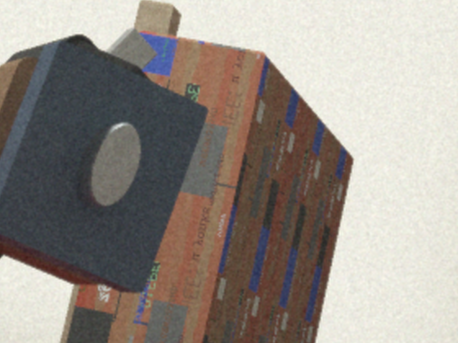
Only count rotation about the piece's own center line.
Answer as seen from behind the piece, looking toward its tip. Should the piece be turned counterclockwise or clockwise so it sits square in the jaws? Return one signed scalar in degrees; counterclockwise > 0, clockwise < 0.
+24
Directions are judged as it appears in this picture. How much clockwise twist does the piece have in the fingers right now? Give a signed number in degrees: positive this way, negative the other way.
-24
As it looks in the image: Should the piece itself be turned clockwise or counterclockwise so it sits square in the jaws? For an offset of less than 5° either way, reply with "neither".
Clockwise
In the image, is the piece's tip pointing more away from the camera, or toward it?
Toward
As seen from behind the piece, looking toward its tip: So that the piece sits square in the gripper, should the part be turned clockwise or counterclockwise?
Counterclockwise
